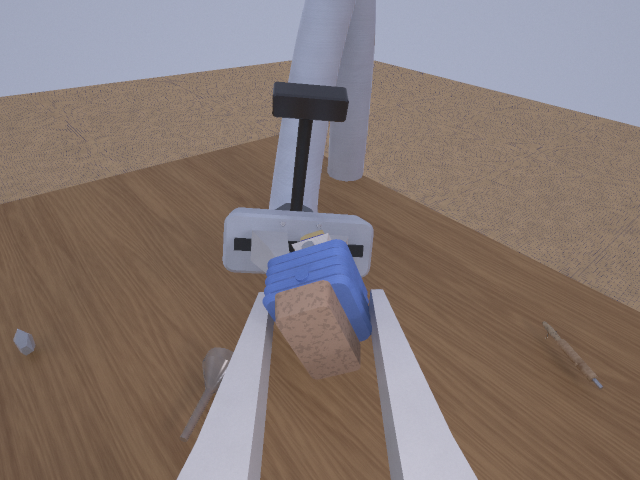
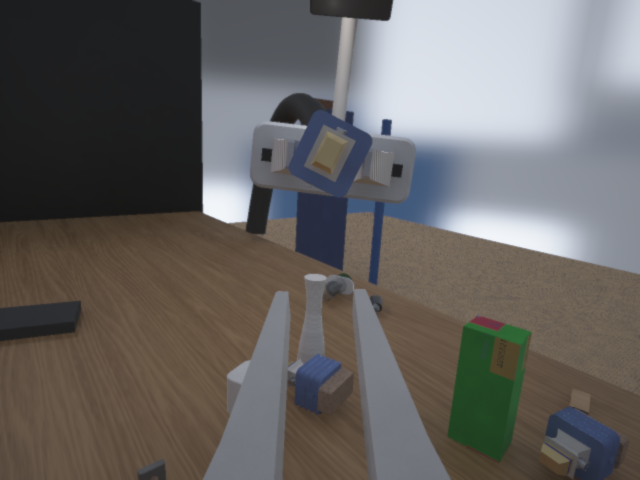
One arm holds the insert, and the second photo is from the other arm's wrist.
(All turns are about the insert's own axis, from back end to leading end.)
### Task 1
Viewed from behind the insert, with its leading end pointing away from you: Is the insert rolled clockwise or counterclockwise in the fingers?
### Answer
Counterclockwise

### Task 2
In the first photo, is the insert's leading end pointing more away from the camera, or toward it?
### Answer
Away

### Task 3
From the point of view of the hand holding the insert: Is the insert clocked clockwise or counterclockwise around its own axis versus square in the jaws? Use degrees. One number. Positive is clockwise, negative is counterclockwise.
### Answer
-20

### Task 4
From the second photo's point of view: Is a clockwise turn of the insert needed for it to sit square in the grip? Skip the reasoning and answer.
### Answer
No

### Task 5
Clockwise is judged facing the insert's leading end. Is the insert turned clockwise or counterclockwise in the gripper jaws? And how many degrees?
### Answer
Clockwise, 20°
